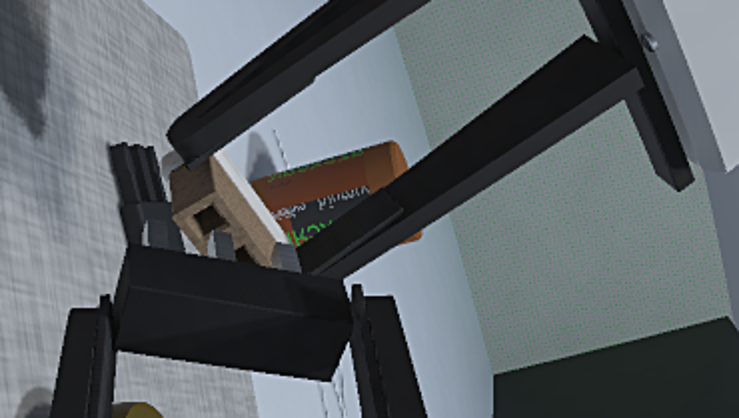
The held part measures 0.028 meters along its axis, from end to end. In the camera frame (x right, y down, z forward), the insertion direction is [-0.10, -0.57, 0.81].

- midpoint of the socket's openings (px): (238,263)
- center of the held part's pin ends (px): (219,239)
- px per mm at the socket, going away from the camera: 4.0
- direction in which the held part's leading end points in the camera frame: [-0.10, -0.57, 0.81]
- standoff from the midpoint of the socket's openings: 0.0179 m
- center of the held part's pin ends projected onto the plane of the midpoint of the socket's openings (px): (211,189)
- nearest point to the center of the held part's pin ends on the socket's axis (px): (248,316)
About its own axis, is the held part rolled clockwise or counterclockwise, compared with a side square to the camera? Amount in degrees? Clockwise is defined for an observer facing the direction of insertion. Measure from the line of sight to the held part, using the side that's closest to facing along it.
clockwise, 22.8°
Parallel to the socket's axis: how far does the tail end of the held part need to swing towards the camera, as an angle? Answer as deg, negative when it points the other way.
0.0
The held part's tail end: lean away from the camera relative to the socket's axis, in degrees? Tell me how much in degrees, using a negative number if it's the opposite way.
0.0
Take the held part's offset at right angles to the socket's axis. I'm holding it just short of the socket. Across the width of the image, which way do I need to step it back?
To the right.
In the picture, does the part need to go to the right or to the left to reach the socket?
It needs to go to the right.
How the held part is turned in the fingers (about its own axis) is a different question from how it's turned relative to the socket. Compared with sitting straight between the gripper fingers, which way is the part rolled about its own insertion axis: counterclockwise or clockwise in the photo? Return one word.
clockwise
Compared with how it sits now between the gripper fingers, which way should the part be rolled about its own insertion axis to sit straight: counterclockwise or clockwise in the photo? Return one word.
counterclockwise
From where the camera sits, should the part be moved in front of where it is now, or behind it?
behind
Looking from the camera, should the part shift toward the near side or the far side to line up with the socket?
Far side
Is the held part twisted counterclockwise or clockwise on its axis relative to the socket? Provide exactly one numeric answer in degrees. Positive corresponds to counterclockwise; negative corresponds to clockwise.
42.9
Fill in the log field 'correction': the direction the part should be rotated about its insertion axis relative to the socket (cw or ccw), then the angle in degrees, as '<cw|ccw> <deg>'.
cw 42.9
